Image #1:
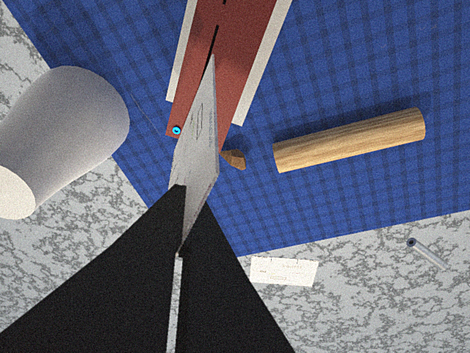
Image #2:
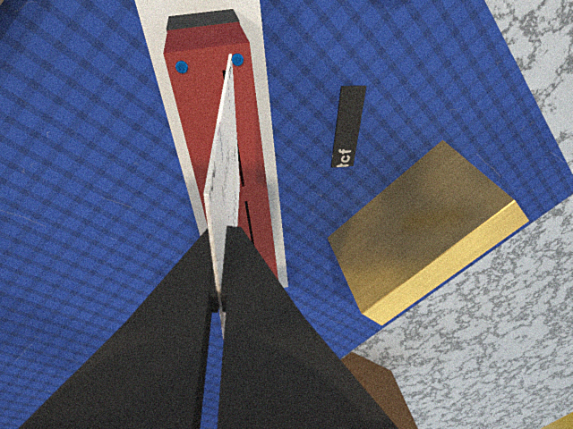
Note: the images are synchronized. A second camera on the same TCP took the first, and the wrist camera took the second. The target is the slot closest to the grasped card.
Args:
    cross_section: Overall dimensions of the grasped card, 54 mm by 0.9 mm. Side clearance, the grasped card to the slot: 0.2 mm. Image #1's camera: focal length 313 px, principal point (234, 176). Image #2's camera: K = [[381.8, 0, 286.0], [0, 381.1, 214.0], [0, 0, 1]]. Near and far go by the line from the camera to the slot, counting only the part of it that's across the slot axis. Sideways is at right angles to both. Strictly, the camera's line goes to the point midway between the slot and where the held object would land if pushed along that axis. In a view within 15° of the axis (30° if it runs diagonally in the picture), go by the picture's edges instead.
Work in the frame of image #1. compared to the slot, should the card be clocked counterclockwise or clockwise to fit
counterclockwise
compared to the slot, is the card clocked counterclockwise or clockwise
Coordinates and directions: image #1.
clockwise
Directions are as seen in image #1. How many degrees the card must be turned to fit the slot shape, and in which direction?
5° counterclockwise
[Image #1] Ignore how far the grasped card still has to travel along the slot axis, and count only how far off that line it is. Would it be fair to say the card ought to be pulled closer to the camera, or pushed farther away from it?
pulled
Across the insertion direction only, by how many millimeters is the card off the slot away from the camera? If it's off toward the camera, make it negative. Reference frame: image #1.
+9.1 mm
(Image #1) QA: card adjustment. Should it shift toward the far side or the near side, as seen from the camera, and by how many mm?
Near side, 9.1 mm
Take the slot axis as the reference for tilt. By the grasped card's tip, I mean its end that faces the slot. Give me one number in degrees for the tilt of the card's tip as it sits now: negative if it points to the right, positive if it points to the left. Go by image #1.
+8°
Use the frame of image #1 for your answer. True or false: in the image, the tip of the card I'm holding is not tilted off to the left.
False
